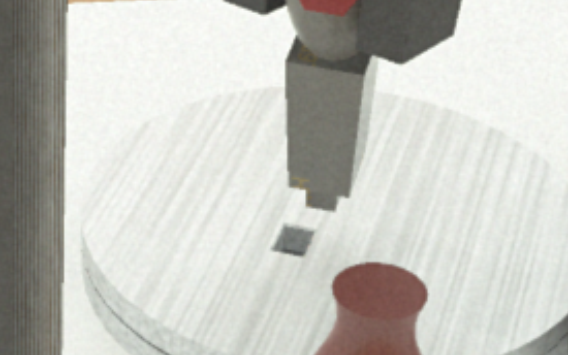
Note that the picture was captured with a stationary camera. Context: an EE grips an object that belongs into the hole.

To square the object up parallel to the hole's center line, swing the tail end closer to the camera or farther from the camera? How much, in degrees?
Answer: farther, 7°
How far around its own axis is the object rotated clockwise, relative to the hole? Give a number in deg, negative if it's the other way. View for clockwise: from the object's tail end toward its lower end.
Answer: -1
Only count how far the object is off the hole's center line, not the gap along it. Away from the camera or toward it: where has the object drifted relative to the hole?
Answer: Away from it
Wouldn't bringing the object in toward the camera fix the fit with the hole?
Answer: Yes
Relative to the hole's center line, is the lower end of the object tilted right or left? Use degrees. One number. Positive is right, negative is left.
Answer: 2
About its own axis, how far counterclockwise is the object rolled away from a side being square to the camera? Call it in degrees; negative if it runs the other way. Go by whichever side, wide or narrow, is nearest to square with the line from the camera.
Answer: -11
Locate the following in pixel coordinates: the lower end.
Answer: (325, 195)
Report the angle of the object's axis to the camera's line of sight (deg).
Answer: 51°
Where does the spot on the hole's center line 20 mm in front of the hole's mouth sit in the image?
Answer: (301, 145)
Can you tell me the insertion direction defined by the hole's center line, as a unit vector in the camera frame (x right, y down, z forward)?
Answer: [-0.07, 0.76, 0.65]
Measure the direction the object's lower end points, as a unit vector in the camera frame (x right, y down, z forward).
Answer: [-0.04, 0.68, 0.74]
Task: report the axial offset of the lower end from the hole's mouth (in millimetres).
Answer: 7.2 mm
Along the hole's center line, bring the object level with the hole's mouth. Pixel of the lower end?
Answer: (322, 228)
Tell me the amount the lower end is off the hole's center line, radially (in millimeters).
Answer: 6.8 mm
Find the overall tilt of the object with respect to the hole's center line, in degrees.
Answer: 7°
